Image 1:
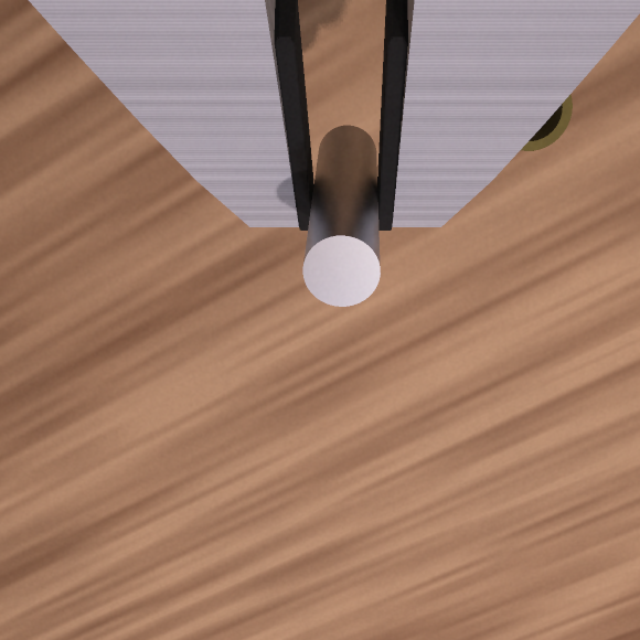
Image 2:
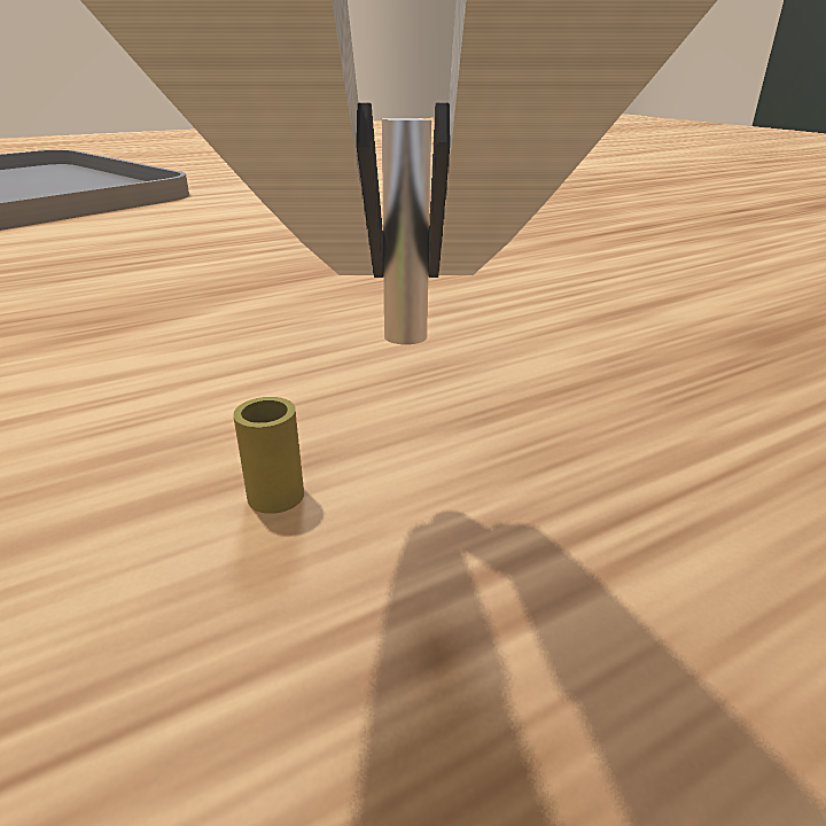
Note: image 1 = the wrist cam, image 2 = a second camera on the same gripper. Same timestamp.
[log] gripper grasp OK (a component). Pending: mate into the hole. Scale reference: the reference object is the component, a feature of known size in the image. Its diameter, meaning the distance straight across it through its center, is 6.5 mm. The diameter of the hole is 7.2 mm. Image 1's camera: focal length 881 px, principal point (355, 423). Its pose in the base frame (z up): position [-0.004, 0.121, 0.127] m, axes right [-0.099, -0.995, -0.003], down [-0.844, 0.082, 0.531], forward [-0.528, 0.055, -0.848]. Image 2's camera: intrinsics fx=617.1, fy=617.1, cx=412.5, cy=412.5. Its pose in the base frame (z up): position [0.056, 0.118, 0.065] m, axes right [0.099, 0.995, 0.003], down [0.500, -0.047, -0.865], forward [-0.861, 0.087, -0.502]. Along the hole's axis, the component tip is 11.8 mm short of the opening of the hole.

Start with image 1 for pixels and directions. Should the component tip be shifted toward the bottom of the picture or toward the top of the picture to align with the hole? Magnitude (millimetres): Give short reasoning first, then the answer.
Leading end at (347, 154), hole at (532, 111)
Gap along the axis ≈ 11.8 mm
Pushed straight in, it lands at (348, 128)
Its miss has a component of 17.6 px toward the bottom of the picture
Scale that way ≈ 8.48 px/mm
Offset = 17.6 / 8.48 = 2.1 mm
=> 2.1 mm up

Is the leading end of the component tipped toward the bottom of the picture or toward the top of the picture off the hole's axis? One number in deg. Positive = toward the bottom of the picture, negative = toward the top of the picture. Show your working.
Leading end at (347, 154)
20 mm back along its center line: (343, 225)
If it were straight, that would be at (345, 213)
The difference has a component of 12.1 px toward the bottom of the picture
At about 10.53 px/mm, that's 12.1 / 10.53 = 1.1 mm
Its back end leans asin(1.1 / 20) = 3° that way, so its leading end points toward the top of the picture
=> -3
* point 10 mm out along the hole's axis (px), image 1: (547, 131)
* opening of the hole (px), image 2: (264, 411)
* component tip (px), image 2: (405, 337)
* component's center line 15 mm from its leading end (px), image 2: (406, 235)
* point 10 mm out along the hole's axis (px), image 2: (256, 353)
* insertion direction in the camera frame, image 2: [0.00, 0.86, 0.50]
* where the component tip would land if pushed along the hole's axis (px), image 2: (405, 405)

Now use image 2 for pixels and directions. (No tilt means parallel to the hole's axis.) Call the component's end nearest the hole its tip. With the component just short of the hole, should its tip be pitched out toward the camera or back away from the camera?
Back away from the camera
